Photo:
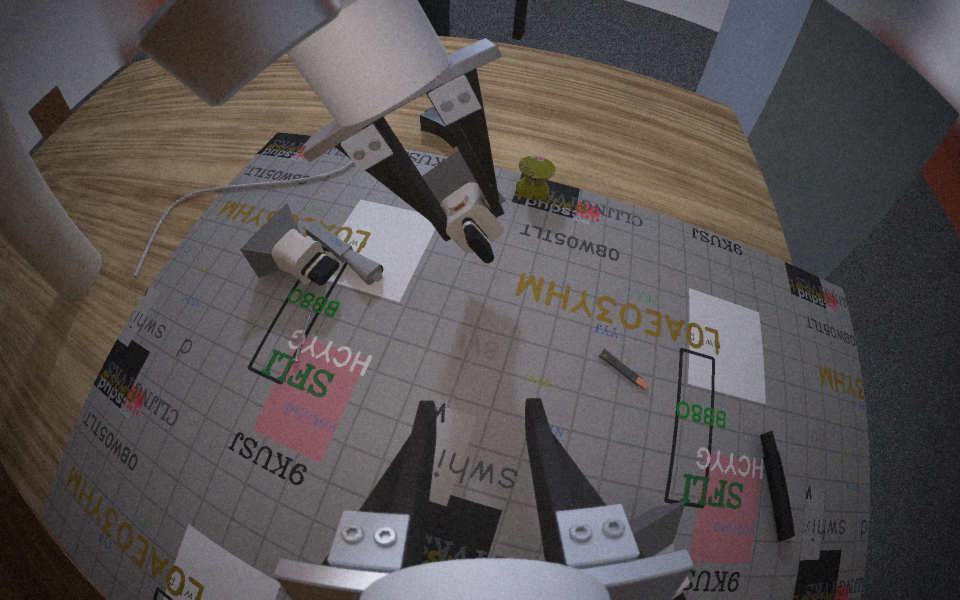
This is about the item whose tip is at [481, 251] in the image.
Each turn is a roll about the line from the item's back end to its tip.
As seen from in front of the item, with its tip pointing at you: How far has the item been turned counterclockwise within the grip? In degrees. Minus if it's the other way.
9
